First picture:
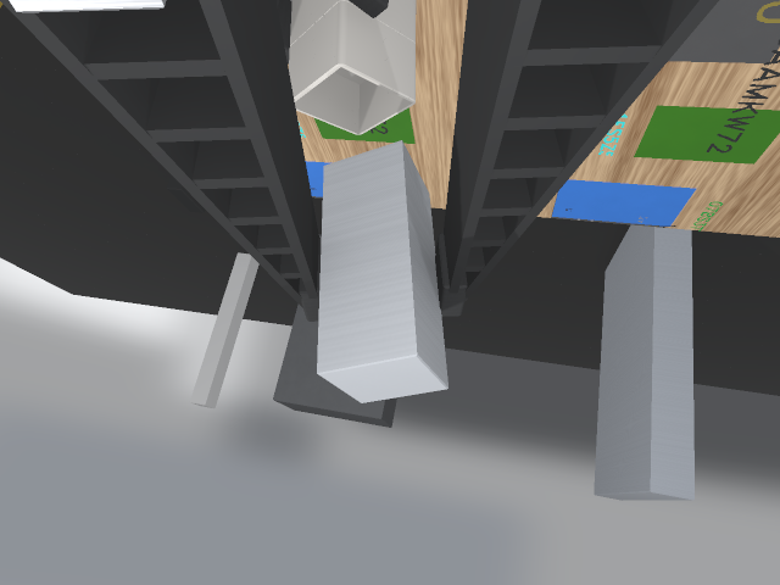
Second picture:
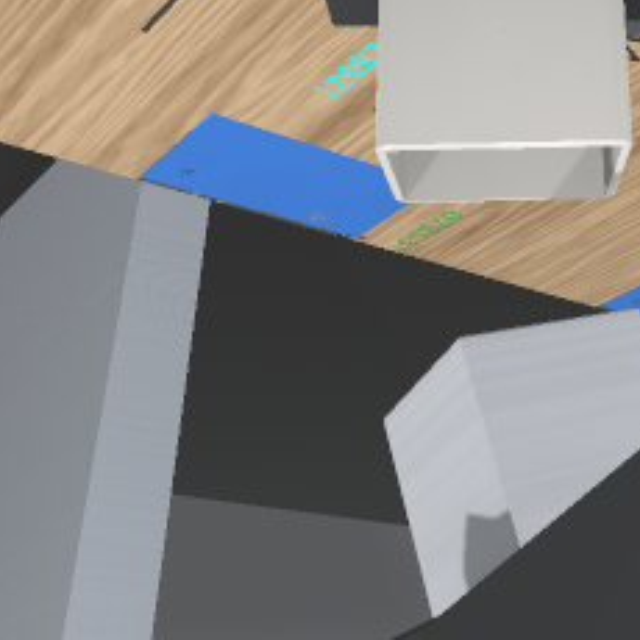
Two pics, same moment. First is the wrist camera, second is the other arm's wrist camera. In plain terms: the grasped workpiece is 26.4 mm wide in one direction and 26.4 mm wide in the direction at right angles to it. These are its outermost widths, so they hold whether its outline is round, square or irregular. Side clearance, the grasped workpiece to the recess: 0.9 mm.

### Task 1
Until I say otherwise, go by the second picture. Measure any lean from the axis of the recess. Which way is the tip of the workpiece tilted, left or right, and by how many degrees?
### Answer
Left, 17 degrees
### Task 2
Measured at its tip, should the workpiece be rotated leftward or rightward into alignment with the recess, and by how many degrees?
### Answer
Rightward, 17°
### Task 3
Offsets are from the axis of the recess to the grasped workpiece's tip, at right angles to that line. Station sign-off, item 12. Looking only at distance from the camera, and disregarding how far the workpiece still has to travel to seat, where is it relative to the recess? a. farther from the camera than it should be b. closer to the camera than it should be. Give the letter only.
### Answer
a
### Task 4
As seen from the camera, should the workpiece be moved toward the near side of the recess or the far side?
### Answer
near
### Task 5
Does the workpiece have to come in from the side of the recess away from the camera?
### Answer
Yes
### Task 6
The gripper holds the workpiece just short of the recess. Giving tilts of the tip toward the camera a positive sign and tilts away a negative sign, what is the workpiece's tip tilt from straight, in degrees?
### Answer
-11°
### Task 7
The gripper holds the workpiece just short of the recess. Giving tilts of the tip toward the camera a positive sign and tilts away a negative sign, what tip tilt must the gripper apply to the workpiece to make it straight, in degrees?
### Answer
+11°
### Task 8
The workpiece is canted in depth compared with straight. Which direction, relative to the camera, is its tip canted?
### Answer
Away from the camera
